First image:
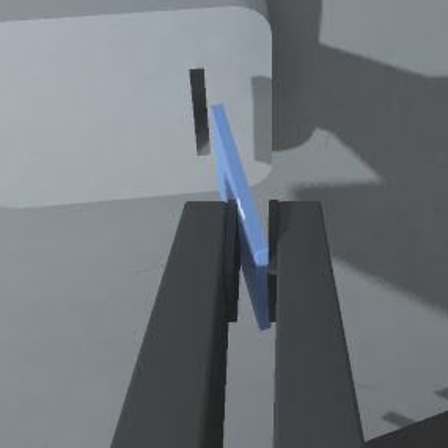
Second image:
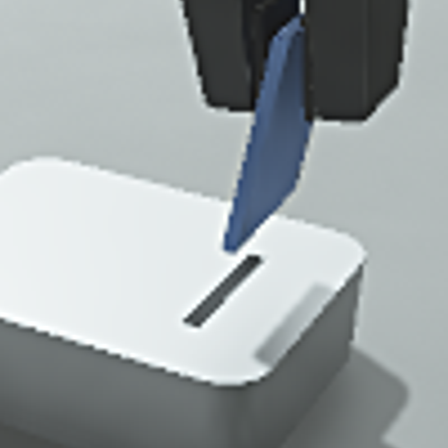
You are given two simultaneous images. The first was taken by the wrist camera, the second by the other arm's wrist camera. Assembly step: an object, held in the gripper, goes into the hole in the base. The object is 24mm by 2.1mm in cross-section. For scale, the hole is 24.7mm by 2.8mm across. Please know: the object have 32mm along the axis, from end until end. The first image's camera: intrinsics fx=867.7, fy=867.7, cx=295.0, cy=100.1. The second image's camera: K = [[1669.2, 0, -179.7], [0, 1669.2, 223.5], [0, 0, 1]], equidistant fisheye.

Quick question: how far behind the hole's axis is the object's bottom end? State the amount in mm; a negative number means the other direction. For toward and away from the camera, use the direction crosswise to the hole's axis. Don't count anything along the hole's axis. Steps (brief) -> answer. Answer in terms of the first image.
The first image: leading end at [220, 148], hole at [200, 114]
The second image: leading end at [259, 219], hole at [225, 289]
Let g be the gap along the axis, d the offset away from the first image's camera, and s the offset to the right in the first image
s ≈ 3.3 mm
In the first image it looks 6.6 mm out along the axis: 0.72 g + 0.69 d - 0.01 s = 6.6
In the second image it looks 10.1 mm out along the axis: 0.88 g - 0.44 d - 0.16 s = 10.1
Solving: g = 11.1 mm, d = -2.0 mm
So: -2.0
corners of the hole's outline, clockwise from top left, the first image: [188, 69], [203, 68], [210, 154], [197, 156]
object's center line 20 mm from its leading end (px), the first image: [246, 233]
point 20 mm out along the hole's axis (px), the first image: [206, 194]
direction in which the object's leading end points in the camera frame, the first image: [-0.28, -0.70, 0.66]
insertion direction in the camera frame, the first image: [-0.13, -0.71, 0.69]
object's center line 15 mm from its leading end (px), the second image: [284, 124]
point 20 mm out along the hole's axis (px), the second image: [237, 160]
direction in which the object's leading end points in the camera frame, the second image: [-0.10, 0.85, 0.52]
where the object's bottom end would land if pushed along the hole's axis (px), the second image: [252, 289]
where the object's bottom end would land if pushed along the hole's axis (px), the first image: [216, 105]

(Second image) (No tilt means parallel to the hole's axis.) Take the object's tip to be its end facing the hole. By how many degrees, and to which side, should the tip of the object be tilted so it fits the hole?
8° to the right

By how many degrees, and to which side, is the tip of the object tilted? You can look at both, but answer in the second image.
8° to the left
